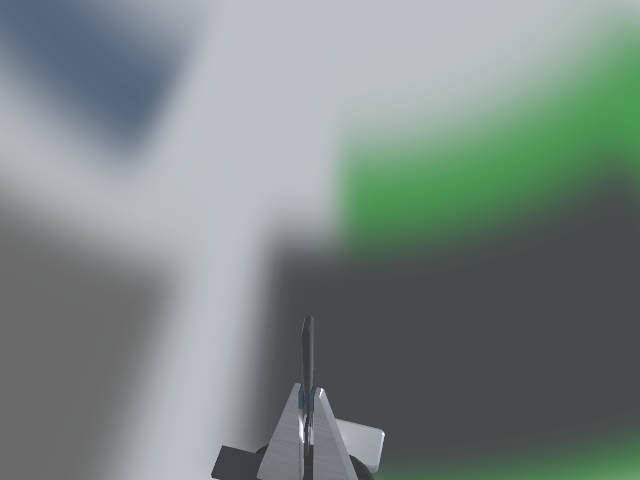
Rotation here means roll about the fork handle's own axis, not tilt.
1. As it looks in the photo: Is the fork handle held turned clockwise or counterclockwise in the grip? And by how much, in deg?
5° counterclockwise
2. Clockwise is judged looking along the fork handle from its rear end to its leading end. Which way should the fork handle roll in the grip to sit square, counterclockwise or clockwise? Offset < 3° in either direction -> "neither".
counterclockwise
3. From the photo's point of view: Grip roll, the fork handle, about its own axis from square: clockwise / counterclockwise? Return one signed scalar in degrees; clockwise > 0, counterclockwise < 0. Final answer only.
-5
